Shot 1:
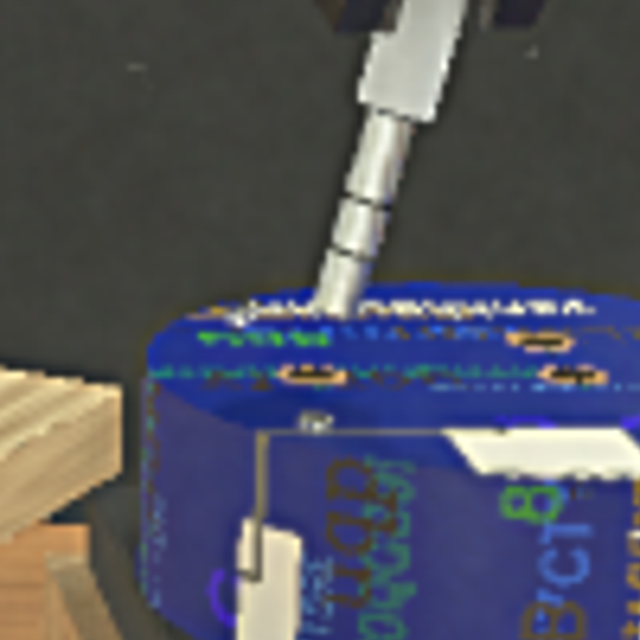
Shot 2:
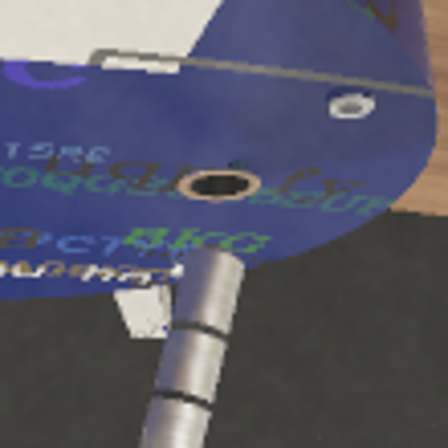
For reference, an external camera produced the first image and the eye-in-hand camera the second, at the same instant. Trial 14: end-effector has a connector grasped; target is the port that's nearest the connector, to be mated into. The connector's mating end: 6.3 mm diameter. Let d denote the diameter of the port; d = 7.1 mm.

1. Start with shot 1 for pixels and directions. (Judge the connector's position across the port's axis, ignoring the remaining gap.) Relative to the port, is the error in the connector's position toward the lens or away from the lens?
Toward the lens

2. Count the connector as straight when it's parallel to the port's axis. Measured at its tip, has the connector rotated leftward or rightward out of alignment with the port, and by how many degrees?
Leftward, 13°

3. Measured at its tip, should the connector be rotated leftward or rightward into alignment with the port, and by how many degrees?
Rightward, 13°

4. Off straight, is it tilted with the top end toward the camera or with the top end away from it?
Top away

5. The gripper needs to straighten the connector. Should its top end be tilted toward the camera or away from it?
toward

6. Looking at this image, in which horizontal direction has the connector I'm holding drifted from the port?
To the right.
